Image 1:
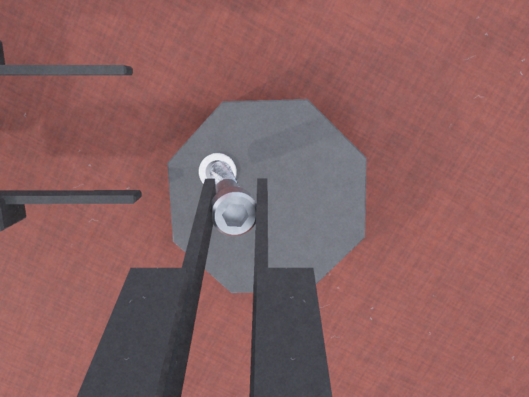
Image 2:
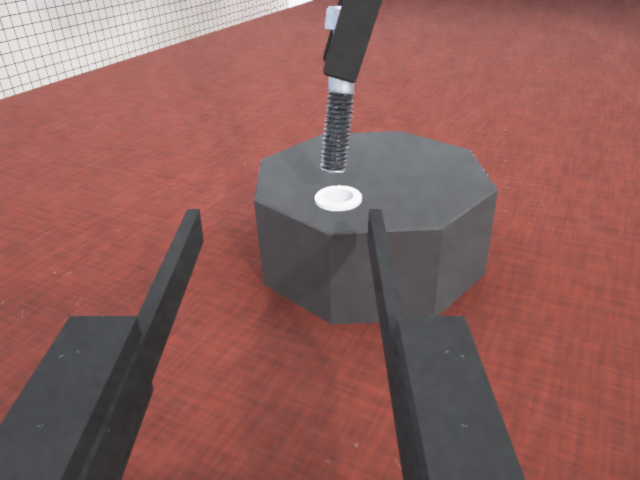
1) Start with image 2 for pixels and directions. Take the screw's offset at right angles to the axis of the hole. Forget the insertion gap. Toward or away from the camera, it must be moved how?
Toward the camera
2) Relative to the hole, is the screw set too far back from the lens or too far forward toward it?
Too far back from the lens, 2.5 mm.
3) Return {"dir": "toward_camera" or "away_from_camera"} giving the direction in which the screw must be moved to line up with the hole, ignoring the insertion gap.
{"dir": "toward_camera"}
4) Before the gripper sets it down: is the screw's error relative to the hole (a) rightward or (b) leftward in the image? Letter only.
b
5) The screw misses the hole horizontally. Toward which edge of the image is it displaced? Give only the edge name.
left
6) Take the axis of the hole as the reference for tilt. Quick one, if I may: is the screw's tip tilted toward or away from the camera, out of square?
Toward
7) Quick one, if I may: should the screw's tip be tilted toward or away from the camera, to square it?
Away
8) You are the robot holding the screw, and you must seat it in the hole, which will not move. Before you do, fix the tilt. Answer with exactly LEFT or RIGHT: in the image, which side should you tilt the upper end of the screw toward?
LEFT
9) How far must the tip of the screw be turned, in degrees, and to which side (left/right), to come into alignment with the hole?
7 degrees, right
